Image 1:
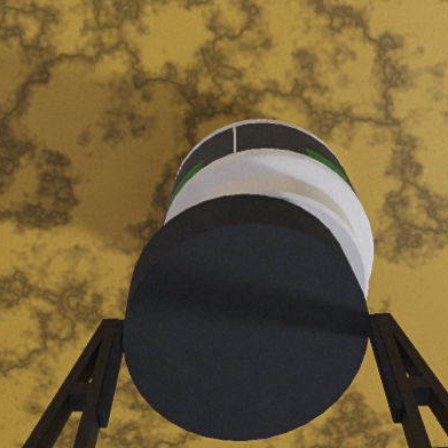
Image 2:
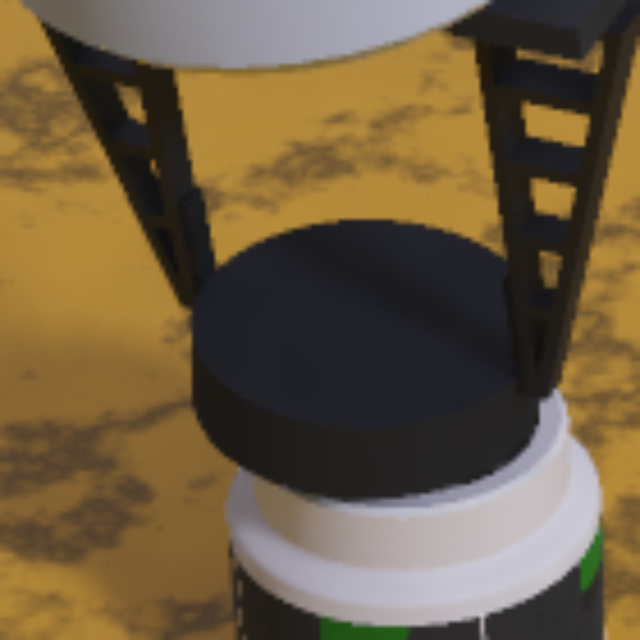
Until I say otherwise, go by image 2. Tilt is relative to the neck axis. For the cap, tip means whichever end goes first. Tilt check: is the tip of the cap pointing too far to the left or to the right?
left

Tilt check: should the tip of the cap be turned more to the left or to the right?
right

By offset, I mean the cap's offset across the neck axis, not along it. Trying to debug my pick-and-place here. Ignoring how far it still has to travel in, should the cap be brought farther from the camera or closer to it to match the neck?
Closer

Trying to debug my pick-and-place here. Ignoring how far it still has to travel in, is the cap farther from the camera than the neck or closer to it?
Farther

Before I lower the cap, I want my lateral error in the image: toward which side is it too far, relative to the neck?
The left.

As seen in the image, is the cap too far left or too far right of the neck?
Too far left

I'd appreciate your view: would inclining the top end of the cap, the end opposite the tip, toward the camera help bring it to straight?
No

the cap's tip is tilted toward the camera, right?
no
